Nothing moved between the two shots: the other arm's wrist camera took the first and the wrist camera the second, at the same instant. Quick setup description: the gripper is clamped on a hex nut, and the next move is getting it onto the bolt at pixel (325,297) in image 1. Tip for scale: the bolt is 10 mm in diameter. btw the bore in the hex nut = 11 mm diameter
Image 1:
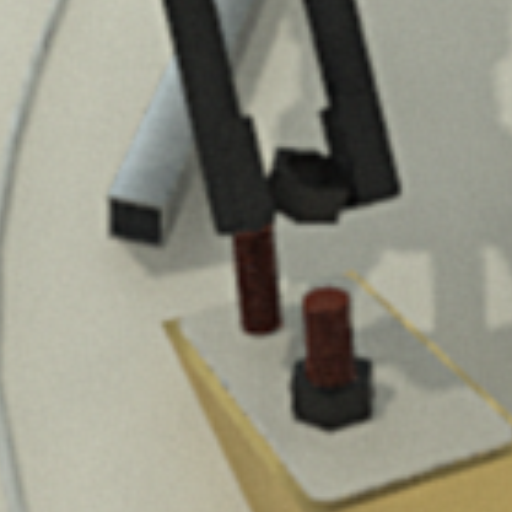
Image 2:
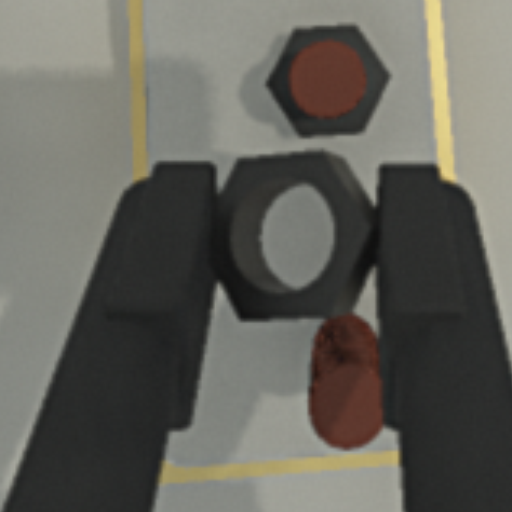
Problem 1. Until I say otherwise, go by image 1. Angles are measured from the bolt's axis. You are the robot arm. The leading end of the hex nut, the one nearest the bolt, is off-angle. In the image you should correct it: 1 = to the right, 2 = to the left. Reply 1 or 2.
1
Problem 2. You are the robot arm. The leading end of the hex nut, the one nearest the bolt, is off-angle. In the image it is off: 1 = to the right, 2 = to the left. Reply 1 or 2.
2
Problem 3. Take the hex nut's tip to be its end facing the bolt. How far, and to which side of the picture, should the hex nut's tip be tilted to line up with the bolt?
19° to the right
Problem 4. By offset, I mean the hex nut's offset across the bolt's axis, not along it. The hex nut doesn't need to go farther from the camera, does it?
No, it doesn't.
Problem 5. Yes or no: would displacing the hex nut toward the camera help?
Yes
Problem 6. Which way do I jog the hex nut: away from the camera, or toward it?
toward
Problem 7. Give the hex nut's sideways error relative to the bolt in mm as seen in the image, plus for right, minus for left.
-3.5 mm
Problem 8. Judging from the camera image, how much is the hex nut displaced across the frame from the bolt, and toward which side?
3.5 mm toward the left
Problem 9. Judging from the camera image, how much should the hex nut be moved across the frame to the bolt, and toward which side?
3.5 mm toward the right
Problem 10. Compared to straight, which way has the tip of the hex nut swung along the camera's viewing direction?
Away from the camera
